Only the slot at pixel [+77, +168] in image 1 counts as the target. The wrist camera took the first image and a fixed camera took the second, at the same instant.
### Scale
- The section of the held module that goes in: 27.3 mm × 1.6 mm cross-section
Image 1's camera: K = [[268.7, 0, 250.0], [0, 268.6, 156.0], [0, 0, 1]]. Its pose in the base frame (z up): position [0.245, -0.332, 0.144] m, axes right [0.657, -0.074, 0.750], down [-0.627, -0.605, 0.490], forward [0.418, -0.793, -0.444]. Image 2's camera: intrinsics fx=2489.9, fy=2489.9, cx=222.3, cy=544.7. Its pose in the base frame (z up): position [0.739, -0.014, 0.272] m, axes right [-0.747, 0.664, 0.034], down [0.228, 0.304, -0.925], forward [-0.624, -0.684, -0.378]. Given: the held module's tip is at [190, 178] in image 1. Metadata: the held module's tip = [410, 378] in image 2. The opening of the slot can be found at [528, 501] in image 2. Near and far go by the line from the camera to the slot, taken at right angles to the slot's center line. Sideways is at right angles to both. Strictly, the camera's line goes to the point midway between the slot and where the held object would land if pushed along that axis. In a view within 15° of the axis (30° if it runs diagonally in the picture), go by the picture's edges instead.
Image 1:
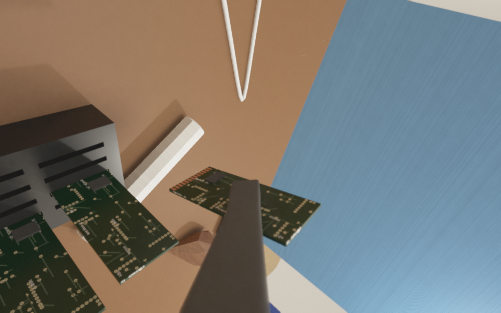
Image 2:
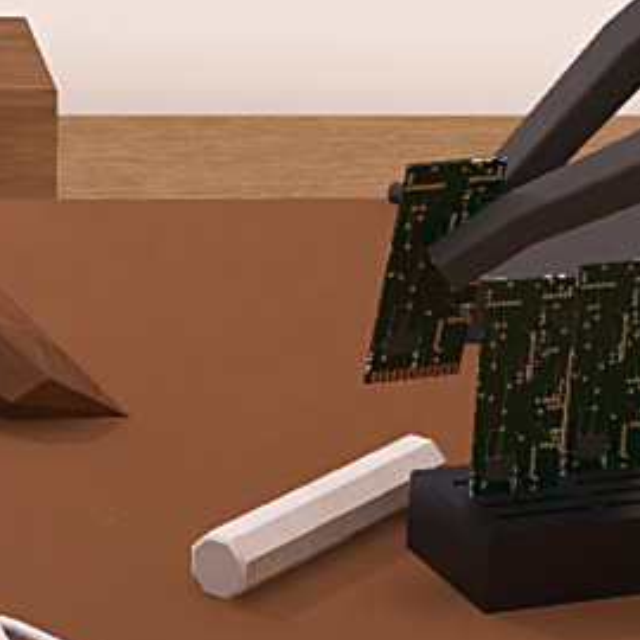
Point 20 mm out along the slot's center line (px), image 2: [534, 433]
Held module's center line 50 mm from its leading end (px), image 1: [267, 208]
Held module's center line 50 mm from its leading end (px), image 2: [445, 220]
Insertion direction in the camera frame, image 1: [-0.75, -0.49, 0.44]
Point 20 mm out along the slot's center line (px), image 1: [97, 190]
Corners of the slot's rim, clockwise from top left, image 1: [43, 179], [106, 155], [107, 160], [45, 183]
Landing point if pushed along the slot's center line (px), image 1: [147, 143]
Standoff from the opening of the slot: 39.2 mm
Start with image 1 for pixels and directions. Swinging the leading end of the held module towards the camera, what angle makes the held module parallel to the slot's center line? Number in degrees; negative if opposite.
16
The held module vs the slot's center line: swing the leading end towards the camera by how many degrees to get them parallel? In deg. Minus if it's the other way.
16
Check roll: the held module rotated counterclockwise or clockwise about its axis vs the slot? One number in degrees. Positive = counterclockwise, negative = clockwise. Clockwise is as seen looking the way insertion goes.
0
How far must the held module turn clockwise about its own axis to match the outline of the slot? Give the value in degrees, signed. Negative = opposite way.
0
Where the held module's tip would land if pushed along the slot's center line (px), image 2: [401, 514]
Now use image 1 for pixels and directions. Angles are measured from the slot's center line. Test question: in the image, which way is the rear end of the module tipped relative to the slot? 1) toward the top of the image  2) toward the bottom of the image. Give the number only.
1
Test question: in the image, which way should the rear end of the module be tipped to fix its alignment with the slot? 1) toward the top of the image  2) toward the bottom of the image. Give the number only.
2
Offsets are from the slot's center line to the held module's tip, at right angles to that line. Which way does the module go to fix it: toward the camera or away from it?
Toward the camera, 18.3 mm.
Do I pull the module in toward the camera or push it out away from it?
Pull it in toward the camera, 18.3 mm.
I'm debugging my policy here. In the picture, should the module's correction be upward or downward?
Downward
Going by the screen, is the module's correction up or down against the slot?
The correction is down on the screen.
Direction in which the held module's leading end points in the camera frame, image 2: [-0.13, 0.76, 0.64]
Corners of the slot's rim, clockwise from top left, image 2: [479, 504], [571, 494], [576, 497], [484, 508]
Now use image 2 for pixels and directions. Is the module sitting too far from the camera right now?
No
